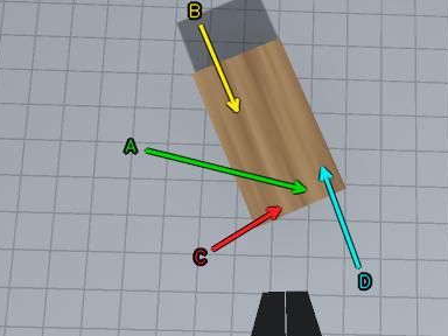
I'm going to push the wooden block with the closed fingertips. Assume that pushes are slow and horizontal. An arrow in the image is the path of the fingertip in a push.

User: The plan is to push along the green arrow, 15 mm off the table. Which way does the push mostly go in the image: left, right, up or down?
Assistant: right

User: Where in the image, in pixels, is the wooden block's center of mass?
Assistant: [268, 133]

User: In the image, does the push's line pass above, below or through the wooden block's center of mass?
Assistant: Below it

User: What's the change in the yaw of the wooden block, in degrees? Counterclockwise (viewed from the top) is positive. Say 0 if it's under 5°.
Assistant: 34
